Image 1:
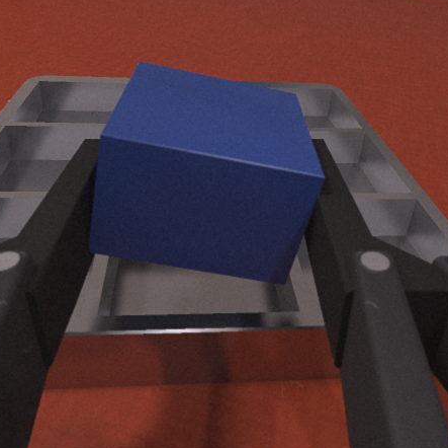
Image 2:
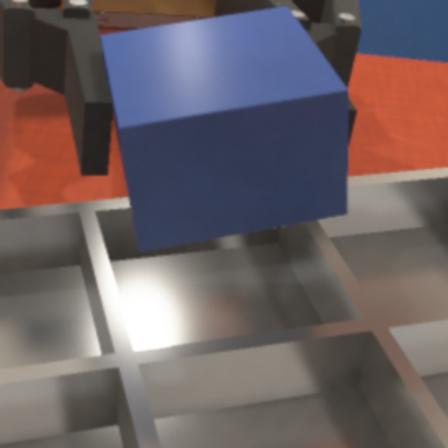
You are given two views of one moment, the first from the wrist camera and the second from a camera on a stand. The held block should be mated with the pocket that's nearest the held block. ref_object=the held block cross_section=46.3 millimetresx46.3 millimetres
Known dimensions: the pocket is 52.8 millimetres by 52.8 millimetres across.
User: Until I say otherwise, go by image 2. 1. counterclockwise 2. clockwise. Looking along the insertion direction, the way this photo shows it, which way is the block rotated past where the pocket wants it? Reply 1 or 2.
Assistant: 2
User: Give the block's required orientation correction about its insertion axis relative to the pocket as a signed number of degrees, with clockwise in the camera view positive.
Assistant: -5°
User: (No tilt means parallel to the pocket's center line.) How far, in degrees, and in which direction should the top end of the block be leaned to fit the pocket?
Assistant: 9° to the right
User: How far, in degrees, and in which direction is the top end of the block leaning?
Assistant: 9° to the left
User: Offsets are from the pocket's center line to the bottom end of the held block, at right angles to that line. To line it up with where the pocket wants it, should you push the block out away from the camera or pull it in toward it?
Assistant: Pull in
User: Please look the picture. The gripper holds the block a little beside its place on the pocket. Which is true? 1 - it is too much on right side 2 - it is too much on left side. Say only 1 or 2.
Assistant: 2
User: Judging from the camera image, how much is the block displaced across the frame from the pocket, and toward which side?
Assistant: 1.0 mm toward the left
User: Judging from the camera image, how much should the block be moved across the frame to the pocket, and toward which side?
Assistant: 1.0 mm toward the right
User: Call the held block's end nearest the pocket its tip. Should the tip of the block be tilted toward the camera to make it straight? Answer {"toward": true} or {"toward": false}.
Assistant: {"toward": true}
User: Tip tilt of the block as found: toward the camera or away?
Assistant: As found, the tip is tilted 2° away from the camera.
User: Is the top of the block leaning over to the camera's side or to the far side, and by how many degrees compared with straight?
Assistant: To the camera's side, 2 degrees.
